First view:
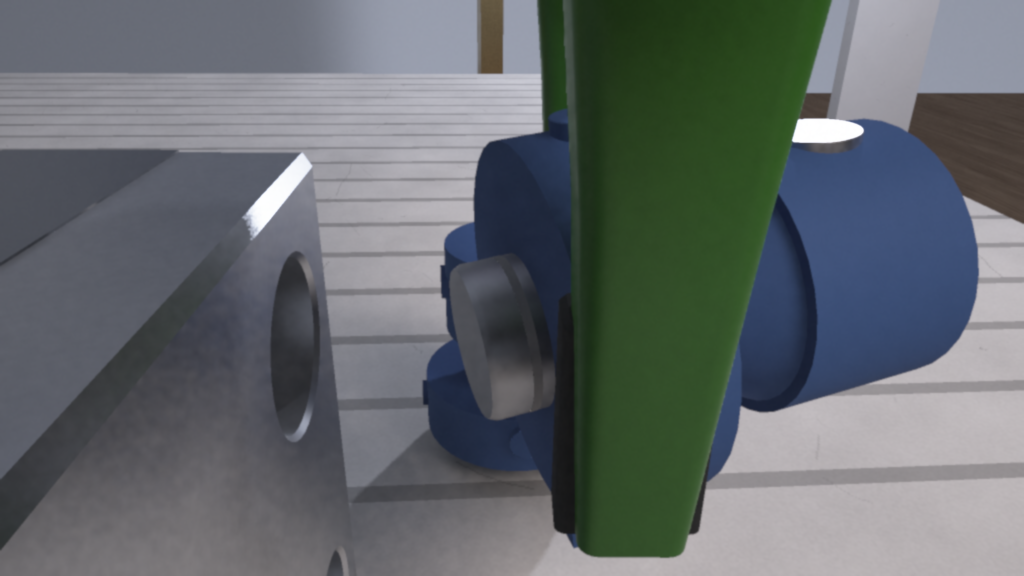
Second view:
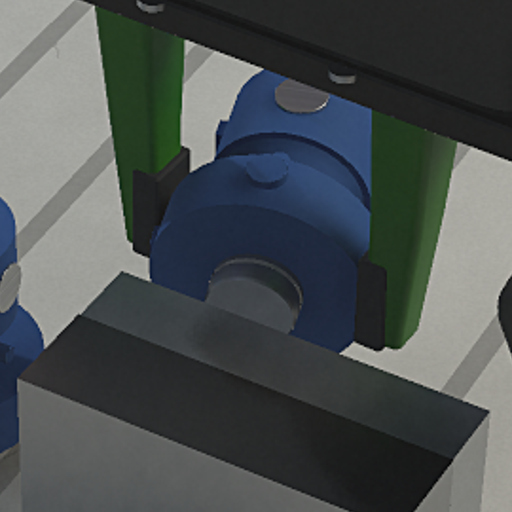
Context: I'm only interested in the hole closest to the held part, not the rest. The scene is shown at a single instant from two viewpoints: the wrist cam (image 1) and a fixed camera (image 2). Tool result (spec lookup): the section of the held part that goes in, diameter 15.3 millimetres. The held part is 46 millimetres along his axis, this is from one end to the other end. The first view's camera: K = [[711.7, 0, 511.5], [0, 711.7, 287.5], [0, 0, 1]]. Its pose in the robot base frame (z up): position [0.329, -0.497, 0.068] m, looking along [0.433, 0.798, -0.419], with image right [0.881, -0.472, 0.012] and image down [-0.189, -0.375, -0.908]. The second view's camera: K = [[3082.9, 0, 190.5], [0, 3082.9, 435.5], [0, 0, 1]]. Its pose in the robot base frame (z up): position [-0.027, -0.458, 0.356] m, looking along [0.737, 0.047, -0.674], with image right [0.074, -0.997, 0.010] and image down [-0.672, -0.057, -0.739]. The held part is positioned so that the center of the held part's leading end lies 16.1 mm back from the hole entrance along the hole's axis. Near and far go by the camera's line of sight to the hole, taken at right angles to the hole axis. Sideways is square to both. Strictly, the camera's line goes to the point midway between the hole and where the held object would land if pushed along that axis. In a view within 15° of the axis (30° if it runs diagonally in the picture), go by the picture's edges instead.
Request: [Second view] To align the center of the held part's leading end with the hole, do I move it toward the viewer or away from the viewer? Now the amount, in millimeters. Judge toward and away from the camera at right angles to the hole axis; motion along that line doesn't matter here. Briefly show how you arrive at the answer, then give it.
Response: The second view: tip at x=249, y=312, hole at x=201, y=368
The first view: tip at x=469, y=344, hole at x=298, y=345
Let g be the gap along the axis, d the offset away from the second view's camera, and s the offset to the right in the second view
s ≈ -0.2 mm
In the second view it looks 11.9 mm out along the axis: 0.75 g - 0.66 d = 11.9
In the first view it looks 15.7 mm out along the axis: 0.97 g + 0.21 d - 0.13 s = 15.7
Solving: g = 16.1 mm, d = 0.3 mm
=> Toward, 0.3 mm

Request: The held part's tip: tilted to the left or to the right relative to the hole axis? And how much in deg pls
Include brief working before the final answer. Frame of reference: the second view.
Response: Tip at x=249, y=312
30 mm back along its center line: x=292, y=187
If it were straight, that would be at x=336, y=213
The difference has a component of 50.9 px to the left
At about 5.96 px/mm, that's 50.9 / 5.96 = 8.5 mm
Its rear end leans asin(8.5 / 30) = 16° that way, so its tip points to the right
=> Right, 16°

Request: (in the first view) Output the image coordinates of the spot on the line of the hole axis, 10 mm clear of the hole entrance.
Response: x=405, y=344

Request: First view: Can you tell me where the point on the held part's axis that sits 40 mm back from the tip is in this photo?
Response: x=823, y=257

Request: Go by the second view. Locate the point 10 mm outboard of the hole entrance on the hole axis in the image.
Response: x=232, y=333

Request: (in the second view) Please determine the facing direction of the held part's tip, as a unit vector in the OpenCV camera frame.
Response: [-0.25, 0.73, -0.64]

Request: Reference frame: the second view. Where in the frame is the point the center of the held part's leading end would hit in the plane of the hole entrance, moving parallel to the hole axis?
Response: x=199, y=369

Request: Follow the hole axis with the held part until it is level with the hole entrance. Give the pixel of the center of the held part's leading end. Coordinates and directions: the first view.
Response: x=299, y=345
